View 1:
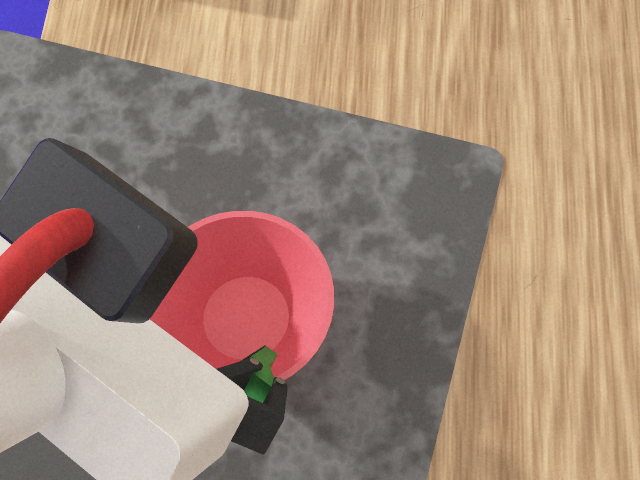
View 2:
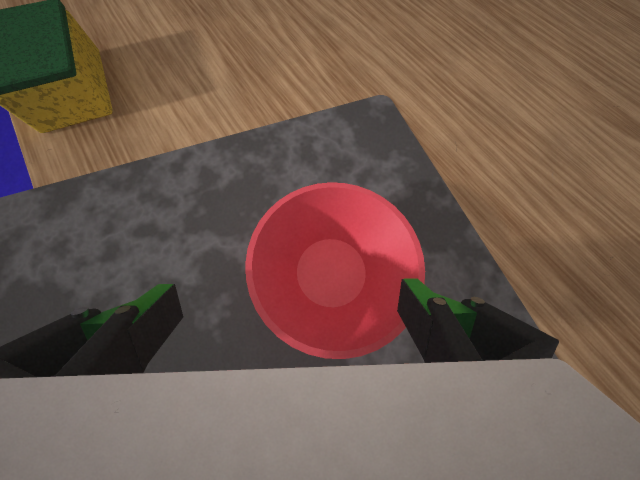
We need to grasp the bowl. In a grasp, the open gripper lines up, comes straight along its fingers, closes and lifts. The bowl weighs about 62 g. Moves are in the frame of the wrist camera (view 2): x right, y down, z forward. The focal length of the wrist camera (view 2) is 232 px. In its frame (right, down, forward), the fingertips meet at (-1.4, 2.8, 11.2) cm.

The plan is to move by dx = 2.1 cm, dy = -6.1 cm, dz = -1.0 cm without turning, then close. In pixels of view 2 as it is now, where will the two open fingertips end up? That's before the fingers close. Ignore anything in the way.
(213, 167) and (453, 166)

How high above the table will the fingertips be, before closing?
7.5 cm

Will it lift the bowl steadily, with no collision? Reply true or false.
false
